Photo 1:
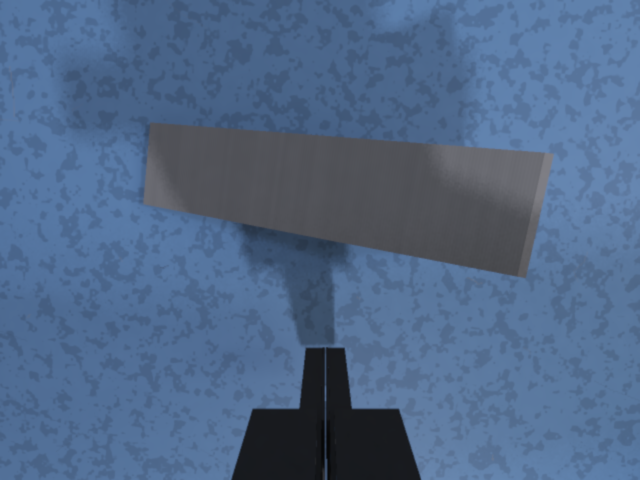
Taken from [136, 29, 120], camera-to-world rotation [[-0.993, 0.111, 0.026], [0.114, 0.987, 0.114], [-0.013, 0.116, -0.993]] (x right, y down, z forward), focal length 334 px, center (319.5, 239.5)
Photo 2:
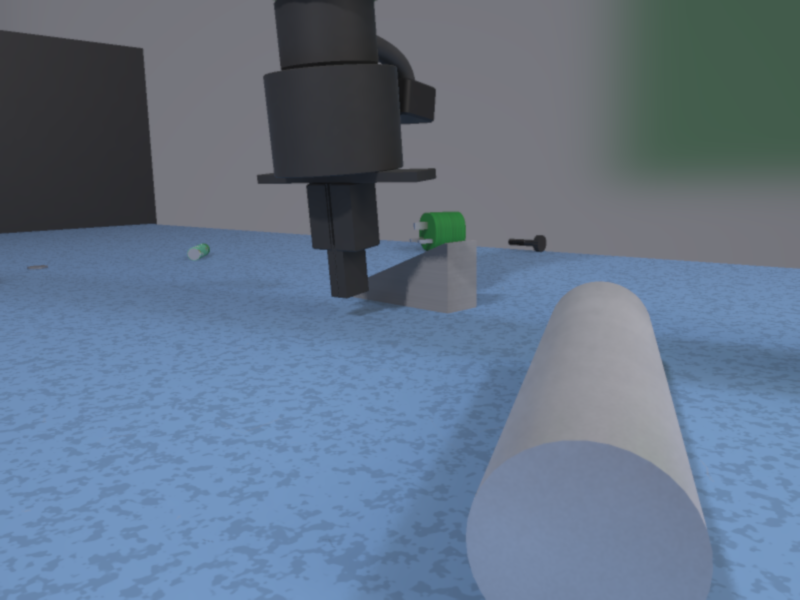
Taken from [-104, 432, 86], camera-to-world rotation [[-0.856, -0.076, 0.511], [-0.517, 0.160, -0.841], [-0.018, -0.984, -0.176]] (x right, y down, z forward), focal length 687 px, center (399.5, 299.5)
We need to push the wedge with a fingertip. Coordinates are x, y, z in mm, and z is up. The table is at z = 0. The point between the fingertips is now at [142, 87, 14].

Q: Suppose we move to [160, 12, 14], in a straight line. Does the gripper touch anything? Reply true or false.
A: true
